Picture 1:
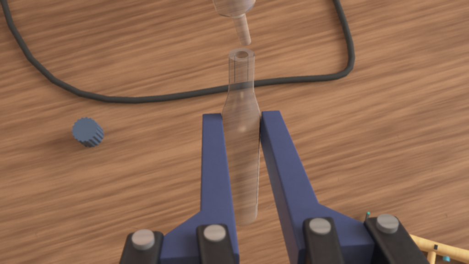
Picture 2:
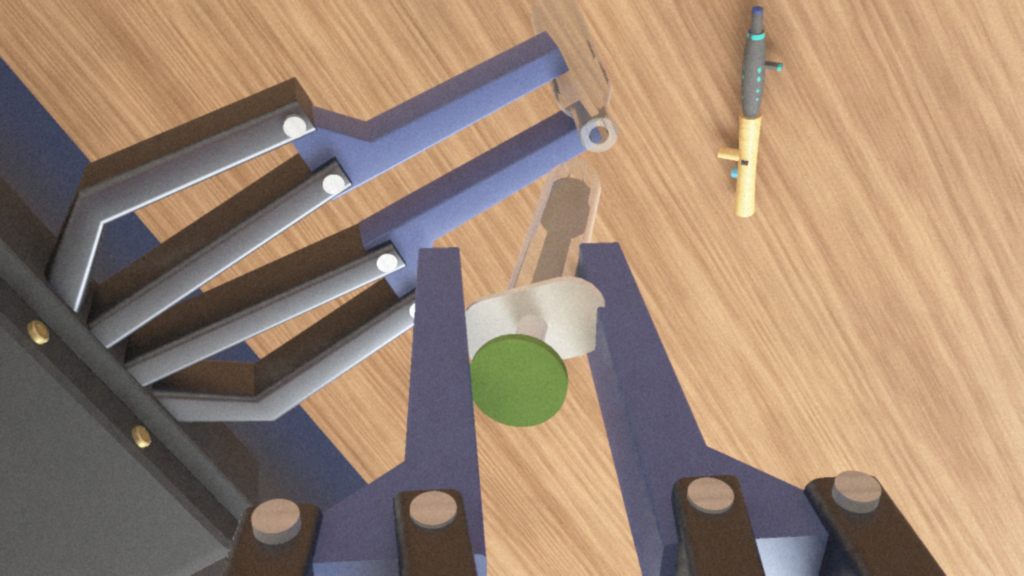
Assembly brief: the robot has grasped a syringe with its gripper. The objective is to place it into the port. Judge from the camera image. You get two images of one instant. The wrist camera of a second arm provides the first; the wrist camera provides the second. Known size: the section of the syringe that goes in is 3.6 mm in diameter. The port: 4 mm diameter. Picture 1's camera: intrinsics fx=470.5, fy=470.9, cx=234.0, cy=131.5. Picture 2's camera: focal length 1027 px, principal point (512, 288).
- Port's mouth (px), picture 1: (241, 54)
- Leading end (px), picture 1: (245, 42)
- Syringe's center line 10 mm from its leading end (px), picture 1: (237, 12)
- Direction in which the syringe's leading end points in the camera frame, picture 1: [0.23, 0.63, 0.74]
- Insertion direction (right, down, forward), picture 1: [0.00, 0.76, 0.65]
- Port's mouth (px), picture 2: (598, 135)
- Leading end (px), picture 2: (579, 166)
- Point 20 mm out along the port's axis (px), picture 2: (616, 182)
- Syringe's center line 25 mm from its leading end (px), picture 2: (566, 211)
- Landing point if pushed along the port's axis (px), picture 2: (574, 149)
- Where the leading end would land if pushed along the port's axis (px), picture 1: (245, 65)

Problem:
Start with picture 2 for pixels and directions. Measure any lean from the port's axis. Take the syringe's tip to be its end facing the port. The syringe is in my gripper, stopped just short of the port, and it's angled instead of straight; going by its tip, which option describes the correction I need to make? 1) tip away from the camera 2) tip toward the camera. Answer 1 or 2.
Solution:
2

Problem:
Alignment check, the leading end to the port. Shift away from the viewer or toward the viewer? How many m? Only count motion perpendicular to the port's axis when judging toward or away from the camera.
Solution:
0.0012 m toward

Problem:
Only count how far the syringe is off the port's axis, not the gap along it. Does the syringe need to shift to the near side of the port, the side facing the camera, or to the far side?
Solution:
near

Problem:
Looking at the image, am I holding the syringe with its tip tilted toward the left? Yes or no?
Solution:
No

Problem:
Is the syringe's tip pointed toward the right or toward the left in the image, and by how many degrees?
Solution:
Toward the right, 10°

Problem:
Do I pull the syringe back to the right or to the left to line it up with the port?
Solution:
right

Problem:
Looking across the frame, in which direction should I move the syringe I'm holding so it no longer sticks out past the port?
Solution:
To the right.
